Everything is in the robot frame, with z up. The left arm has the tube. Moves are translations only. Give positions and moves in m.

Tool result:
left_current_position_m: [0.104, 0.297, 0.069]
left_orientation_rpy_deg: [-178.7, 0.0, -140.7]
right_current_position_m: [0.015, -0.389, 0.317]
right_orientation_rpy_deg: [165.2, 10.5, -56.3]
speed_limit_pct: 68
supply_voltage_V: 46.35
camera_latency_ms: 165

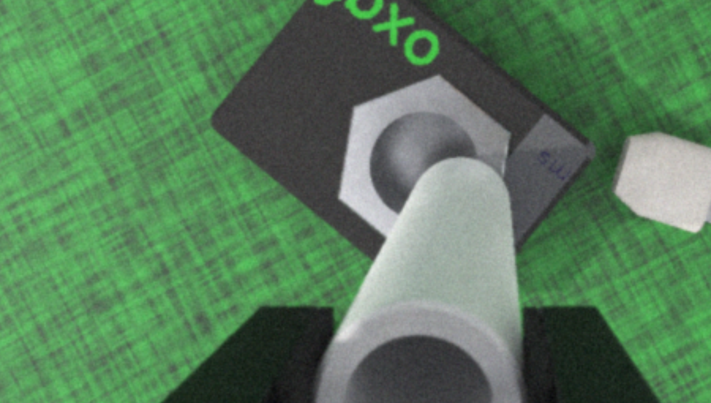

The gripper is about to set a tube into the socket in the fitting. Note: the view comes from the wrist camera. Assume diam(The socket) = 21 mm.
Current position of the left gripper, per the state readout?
[0.104, 0.297, 0.069]
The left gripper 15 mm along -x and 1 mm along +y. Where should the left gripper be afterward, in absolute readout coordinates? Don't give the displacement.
[0.089, 0.298, 0.069]
